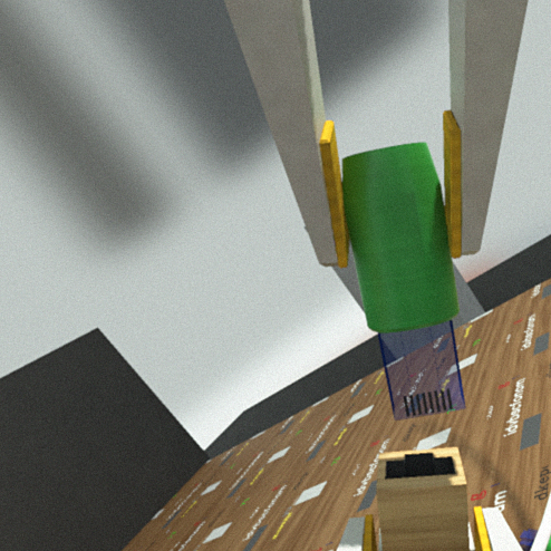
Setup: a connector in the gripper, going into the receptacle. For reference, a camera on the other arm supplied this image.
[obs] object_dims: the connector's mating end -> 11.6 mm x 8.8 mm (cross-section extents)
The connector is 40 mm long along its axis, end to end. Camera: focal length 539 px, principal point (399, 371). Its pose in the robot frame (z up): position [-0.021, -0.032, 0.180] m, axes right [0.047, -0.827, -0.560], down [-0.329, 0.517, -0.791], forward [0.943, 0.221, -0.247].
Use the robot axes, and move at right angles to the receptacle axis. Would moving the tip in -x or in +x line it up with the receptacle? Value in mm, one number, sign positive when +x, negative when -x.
-0.3

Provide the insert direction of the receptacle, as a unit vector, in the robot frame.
[-0.04, 0.49, -0.87]

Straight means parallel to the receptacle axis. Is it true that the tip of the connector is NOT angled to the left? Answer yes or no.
yes

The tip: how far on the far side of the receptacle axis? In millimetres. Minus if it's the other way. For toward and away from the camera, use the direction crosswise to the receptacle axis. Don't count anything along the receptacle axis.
0.2

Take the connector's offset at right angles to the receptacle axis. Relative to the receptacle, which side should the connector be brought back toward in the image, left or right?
Left

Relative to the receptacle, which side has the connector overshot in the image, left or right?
Right

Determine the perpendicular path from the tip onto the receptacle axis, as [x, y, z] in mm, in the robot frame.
[-0.3, 2.0, 1.1]

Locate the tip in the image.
(429, 408)

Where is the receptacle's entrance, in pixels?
(419, 467)

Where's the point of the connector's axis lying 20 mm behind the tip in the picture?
(408, 290)

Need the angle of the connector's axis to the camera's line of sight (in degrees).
69

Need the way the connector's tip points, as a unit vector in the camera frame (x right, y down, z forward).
[0.18, 0.94, 0.29]

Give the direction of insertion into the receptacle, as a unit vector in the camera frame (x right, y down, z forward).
[0.08, 0.95, 0.29]

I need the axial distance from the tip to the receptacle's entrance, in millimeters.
10.6

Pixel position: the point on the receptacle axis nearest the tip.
(415, 409)

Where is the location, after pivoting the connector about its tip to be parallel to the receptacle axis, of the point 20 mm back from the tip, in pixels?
(420, 288)

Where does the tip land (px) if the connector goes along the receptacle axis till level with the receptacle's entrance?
(433, 465)
